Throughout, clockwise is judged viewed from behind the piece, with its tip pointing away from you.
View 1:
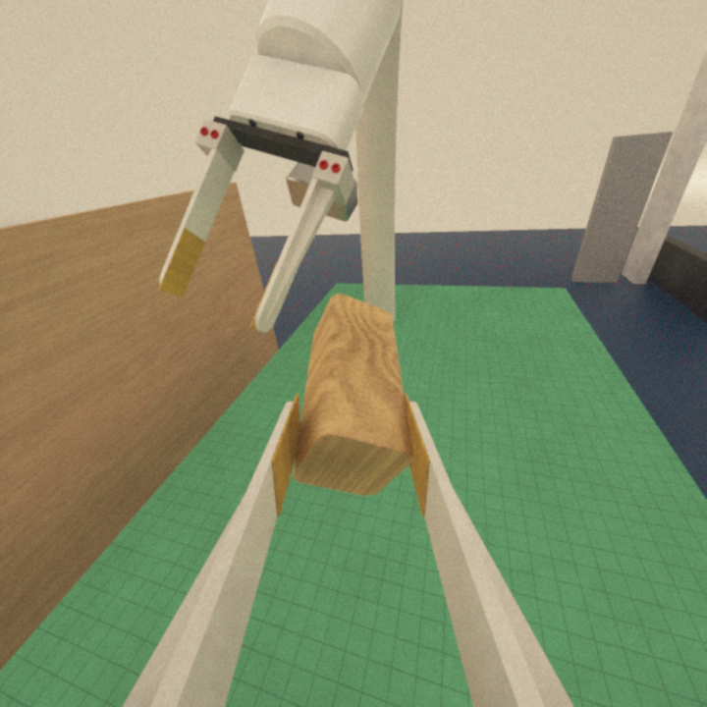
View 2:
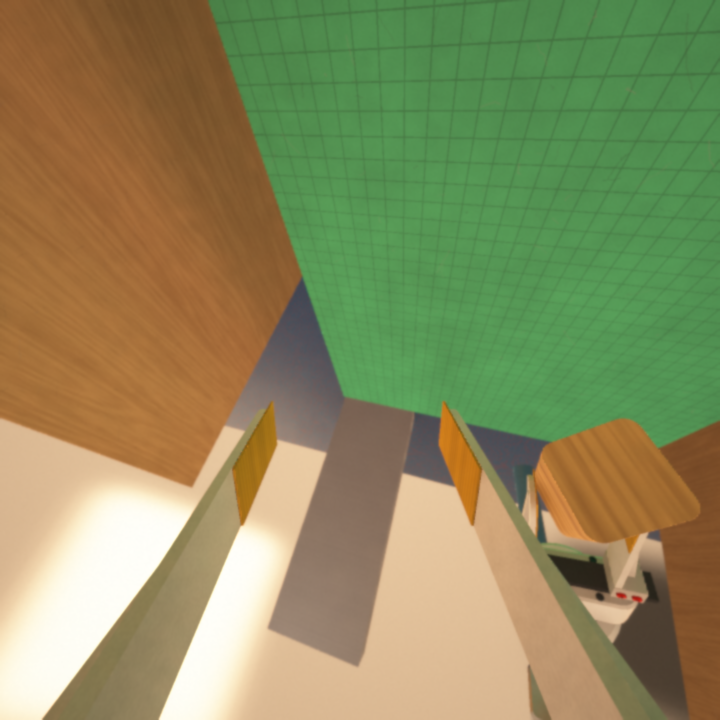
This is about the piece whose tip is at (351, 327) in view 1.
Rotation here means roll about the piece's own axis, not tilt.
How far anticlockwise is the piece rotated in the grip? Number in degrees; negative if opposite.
-24
